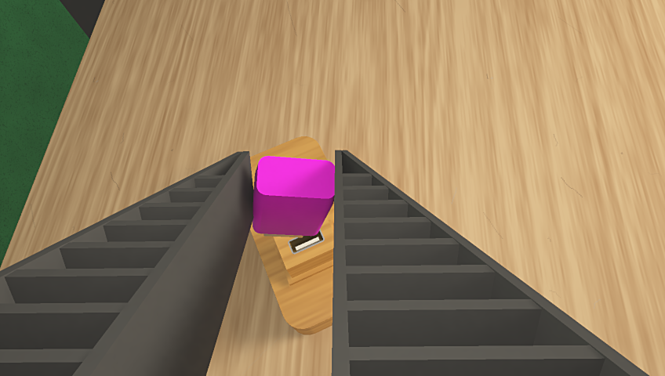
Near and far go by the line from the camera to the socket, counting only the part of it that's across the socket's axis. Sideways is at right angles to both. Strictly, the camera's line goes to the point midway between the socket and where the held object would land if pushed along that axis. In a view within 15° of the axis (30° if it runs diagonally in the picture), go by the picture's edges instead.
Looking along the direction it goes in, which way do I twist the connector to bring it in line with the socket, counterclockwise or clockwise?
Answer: Twist it 24° counterclockwise.
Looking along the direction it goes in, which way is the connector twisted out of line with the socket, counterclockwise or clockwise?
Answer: It's twisted 24° clockwise out of line.
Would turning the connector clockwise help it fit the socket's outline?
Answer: No.
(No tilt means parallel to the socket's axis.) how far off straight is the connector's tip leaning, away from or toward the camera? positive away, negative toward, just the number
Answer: +9°
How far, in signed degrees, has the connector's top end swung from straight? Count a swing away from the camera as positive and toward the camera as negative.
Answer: -9°
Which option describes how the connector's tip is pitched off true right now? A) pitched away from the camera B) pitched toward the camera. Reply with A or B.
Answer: A
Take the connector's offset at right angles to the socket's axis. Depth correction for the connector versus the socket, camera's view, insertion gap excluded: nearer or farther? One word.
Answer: farther
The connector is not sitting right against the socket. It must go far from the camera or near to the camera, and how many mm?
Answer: Far from the camera, by 5 mm.
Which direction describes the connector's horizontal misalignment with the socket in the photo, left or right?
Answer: Left
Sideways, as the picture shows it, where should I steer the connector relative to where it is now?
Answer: Further right
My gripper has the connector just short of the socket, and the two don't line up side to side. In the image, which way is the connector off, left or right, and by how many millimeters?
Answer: Left, 6 mm
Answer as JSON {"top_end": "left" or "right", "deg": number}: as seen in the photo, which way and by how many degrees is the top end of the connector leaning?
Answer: {"top_end": "right", "deg": 12}
